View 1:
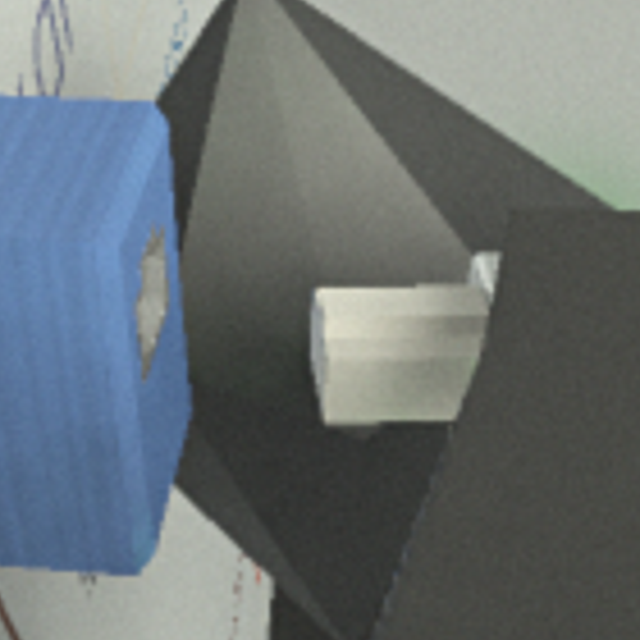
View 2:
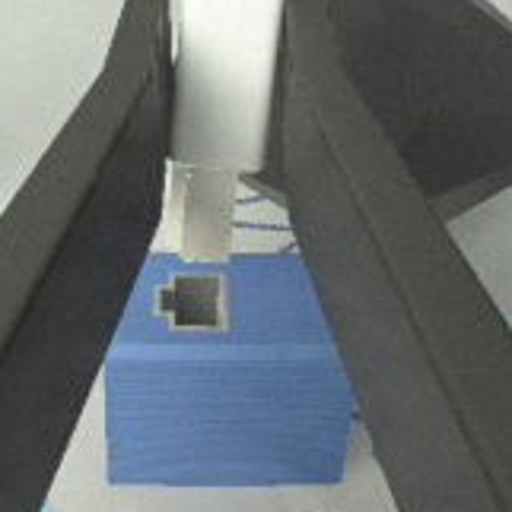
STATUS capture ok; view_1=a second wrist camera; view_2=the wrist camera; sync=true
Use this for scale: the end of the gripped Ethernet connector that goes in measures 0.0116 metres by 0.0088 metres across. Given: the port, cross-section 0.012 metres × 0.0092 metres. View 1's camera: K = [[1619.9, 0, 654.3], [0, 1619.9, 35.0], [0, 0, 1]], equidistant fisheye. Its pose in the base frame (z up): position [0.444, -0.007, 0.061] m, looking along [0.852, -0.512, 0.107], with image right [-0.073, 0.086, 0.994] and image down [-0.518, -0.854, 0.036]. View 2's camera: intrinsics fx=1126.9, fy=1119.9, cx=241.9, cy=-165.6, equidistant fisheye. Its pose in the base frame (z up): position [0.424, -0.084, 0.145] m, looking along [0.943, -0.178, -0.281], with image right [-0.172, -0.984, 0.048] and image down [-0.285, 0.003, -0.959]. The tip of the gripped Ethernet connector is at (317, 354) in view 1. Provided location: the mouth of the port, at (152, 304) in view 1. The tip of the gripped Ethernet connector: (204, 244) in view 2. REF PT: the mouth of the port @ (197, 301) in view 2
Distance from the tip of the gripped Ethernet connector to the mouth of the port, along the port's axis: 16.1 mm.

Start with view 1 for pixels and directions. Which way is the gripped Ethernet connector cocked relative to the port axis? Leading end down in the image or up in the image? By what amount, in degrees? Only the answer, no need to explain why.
3° down
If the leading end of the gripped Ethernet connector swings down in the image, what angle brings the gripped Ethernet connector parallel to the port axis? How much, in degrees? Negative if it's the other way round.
-3
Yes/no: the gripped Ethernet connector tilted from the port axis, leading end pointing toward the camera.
yes
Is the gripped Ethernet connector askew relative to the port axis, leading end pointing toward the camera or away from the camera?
toward
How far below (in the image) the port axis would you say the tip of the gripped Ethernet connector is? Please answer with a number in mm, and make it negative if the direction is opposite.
3.9
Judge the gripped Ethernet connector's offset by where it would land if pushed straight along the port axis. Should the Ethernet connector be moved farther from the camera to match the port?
Yes
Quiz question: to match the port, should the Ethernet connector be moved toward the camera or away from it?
Away from it
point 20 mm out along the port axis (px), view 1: (366, 313)
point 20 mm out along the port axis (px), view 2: (201, 197)
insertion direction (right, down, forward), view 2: [-0.05, 0.96, 0.28]
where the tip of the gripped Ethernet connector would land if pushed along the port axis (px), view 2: (200, 327)
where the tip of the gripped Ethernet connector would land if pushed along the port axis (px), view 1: (140, 346)
